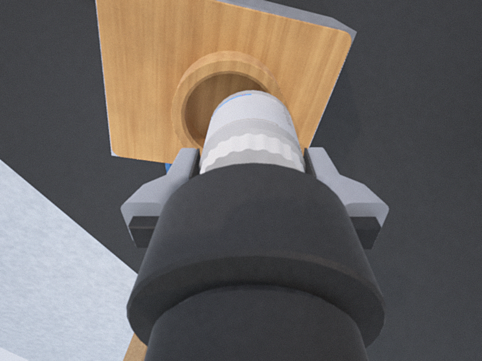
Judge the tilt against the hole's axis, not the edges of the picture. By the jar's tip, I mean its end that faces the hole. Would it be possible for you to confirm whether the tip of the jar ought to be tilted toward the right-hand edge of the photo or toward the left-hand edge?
It ought to be tilted toward the left-hand edge.
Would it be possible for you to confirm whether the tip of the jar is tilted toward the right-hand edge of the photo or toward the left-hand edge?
It is tilted toward the right-hand edge.
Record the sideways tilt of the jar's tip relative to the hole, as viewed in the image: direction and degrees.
Right, 3.9°
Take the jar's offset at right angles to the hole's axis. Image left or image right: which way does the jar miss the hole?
Image right
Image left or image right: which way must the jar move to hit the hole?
Image left
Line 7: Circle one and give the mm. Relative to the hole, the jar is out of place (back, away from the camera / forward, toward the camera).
Back, away from the camera, 4.9 mm
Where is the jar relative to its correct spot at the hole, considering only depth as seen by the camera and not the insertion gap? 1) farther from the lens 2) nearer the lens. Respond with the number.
1
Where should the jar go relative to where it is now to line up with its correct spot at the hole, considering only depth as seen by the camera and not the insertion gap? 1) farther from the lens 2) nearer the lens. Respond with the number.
2
